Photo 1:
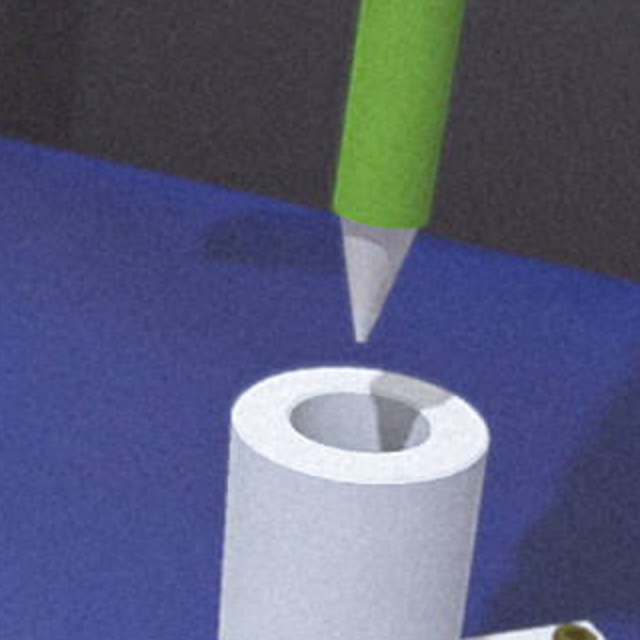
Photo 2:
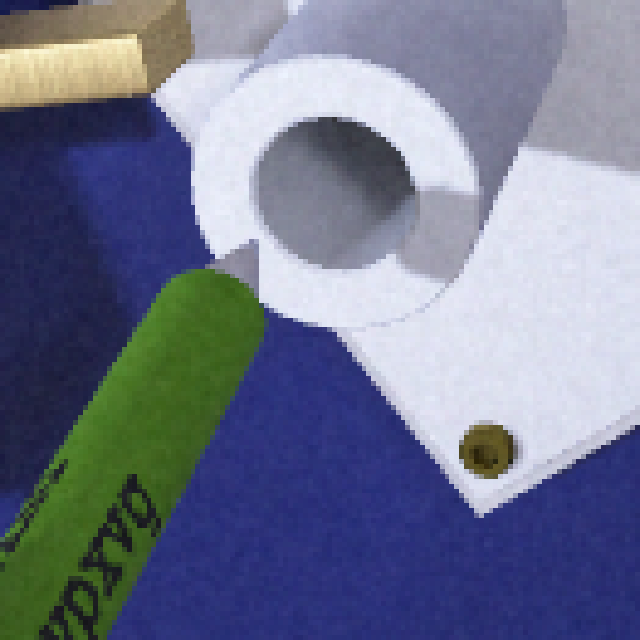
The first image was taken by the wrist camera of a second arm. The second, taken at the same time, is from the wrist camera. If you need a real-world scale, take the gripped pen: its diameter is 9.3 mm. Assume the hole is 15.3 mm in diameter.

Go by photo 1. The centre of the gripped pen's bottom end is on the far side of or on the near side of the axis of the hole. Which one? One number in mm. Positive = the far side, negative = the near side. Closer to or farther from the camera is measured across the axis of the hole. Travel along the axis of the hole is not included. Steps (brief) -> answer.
Photo 1: leading end at [360, 340], hole at [360, 418]
Photo 2: leading end at [253, 244], hole at [334, 196]
Let g be the gap along the axis, d the offset away from photo 1's camera, and s the offset to the right in photo 1
s ≈ -0.8 mm
In photo 1 it looks 7.8 mm out along the axis: 0.9 g + 0.43 d = 7.8
In photo 2 it looks 7.2 mm out along the axis: 0.47 g - 0.62 d + 0.63 s = 7.2
Solving: g = 10.7 mm, d = -4.3 mm
Answer: -4.3
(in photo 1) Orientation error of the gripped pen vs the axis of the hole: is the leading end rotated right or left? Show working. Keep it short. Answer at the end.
Leading end at [360, 340]
30 mm back along its center line: [407, 39]
If it were straight, that would be at [391, 37]
The difference has a component of 16.4 px right
At about 10.91 px/mm, that's 16.4 / 10.91 = 1.5 mm
Its tail end leans asin(1.5 / 30) = 3° that way, so its leading end points left
Answer: left
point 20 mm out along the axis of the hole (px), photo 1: [379, 240]
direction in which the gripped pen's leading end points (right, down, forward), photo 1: [-0.13, 0.92, 0.37]
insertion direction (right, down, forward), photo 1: [-0.08, 0.92, 0.38]
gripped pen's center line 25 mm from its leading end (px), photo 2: [166, 394]
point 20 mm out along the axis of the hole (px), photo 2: [273, 291]
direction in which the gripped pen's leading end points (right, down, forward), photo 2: [0.10, -0.32, 0.94]
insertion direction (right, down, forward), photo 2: [0.12, -0.28, 0.95]
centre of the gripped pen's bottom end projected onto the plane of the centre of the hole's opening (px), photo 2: [287, 195]
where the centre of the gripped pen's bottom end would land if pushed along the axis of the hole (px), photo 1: [351, 435]
